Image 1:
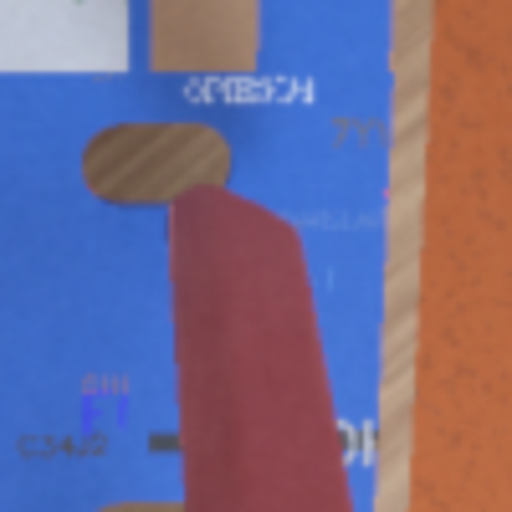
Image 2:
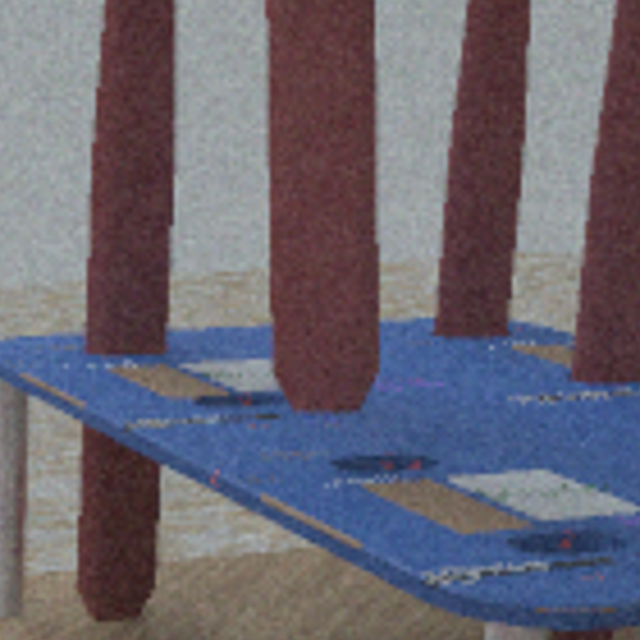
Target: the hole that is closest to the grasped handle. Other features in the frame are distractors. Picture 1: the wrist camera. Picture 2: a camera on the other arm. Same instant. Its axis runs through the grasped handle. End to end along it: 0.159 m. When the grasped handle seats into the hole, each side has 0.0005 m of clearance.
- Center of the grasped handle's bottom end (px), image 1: (232, 214)
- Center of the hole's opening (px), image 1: (157, 165)
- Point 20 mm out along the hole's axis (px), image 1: (176, 203)
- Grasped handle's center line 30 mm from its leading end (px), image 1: (254, 388)
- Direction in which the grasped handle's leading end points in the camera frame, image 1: [0.00, -0.55, 0.83]
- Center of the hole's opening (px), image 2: (384, 463)
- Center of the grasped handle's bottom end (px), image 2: (326, 411)
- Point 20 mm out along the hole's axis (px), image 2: (399, 264)
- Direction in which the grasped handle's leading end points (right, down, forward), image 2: [0.02, 1.00, 0.06]
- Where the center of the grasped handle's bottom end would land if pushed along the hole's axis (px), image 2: (323, 459)
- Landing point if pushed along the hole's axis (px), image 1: (226, 204)
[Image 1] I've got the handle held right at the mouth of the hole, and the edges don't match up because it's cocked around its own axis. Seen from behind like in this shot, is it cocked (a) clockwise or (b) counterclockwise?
a
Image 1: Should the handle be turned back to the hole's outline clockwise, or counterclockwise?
counterclockwise
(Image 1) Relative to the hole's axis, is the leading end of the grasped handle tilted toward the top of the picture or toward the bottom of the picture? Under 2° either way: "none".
Up
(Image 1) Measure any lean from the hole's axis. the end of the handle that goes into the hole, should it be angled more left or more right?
left
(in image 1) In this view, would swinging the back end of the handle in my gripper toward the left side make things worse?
Yes
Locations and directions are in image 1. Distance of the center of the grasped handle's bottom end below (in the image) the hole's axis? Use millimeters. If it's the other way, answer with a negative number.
3.1
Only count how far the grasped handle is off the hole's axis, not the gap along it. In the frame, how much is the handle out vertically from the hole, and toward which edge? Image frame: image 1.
3.1 mm, toward the bottom edge
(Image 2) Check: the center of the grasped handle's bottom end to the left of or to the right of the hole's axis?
Left
